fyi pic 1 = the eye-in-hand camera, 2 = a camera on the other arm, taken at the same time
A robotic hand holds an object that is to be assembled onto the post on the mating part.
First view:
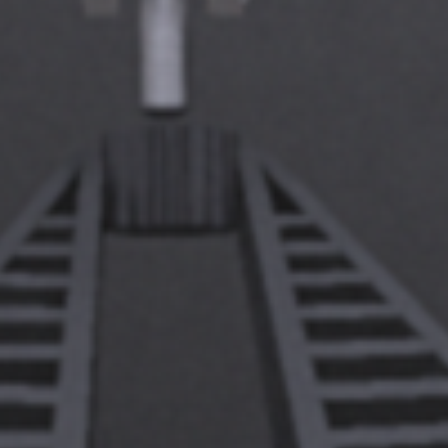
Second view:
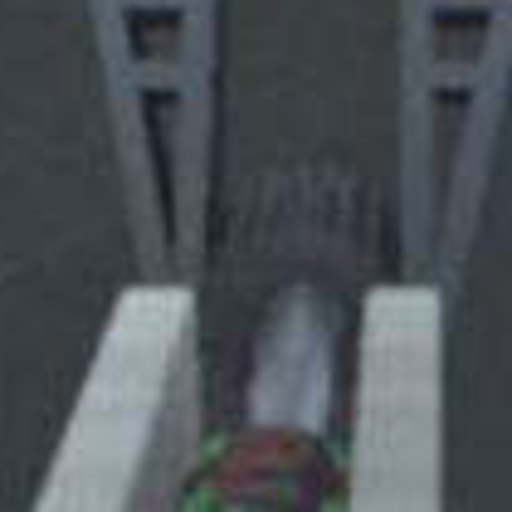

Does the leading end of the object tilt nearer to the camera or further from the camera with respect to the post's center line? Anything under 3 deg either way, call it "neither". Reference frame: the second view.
neither

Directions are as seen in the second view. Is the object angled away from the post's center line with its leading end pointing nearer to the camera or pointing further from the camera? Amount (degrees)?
0 deg

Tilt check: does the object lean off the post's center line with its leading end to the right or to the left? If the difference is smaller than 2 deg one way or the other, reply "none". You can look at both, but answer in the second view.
none

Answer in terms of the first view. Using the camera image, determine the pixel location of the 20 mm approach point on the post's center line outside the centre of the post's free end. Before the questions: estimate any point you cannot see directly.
[166, 255]

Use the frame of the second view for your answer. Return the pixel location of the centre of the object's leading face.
[299, 317]

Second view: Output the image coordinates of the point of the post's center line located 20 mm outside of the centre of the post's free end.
[320, 215]

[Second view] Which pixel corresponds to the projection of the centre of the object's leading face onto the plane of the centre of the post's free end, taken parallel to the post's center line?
[296, 333]

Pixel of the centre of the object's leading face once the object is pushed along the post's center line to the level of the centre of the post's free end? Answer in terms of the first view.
[170, 117]

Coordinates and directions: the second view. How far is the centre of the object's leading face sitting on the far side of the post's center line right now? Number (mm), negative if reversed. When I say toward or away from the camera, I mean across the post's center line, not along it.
2

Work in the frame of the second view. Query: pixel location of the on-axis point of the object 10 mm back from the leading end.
[307, 266]

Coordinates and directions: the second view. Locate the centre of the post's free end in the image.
[303, 312]

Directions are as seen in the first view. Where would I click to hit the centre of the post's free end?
[165, 114]

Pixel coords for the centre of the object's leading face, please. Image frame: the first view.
[170, 136]

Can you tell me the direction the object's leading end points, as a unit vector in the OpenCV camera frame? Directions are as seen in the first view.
[0.00, -0.95, 0.31]

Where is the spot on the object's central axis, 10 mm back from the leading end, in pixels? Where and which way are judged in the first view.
[171, 205]

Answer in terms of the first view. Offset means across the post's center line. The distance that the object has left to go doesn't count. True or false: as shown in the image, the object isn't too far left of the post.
True

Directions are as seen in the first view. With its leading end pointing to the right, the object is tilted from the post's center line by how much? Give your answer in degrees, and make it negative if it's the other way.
0
